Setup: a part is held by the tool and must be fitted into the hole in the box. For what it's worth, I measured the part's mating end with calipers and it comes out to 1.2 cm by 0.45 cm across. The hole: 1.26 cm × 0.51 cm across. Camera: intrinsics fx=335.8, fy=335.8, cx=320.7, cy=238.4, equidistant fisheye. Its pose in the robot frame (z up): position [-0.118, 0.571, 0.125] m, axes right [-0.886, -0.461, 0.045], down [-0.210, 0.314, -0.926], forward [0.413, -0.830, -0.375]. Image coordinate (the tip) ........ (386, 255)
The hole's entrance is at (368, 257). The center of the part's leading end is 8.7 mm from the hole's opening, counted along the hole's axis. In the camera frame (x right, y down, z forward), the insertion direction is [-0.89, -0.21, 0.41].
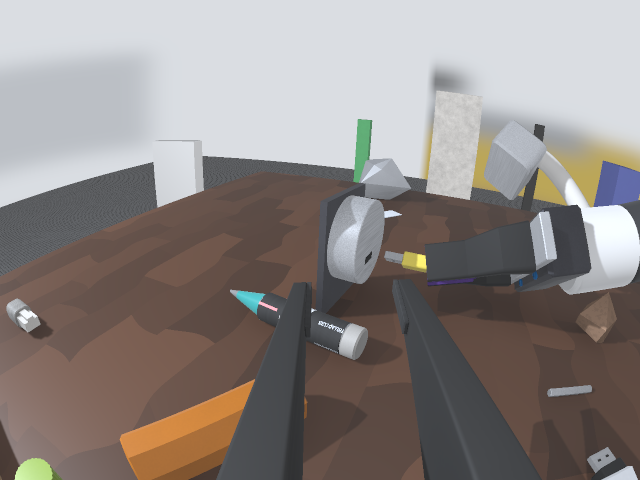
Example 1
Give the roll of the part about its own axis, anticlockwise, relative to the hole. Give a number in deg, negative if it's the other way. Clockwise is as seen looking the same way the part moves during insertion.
-34

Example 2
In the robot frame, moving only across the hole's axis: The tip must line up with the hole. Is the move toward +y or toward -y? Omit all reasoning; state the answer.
+y

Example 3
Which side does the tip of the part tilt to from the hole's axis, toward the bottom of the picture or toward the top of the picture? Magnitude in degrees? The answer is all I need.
Down, 1°

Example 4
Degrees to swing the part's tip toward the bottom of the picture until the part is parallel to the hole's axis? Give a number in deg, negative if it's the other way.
-1

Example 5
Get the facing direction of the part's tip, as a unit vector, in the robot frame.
[1.00, 0.06, 0.00]

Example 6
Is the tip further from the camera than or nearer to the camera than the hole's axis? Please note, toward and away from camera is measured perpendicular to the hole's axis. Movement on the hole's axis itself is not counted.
Further

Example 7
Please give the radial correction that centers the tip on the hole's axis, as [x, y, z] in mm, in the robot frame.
[0.0, 9.7, 0.3]

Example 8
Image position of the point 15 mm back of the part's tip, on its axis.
(408, 260)

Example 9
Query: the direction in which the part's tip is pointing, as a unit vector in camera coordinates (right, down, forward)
[-0.91, -0.19, 0.36]

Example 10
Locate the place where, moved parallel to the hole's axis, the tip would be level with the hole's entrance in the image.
(373, 252)

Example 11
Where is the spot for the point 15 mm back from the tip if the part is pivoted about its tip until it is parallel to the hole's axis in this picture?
(407, 261)
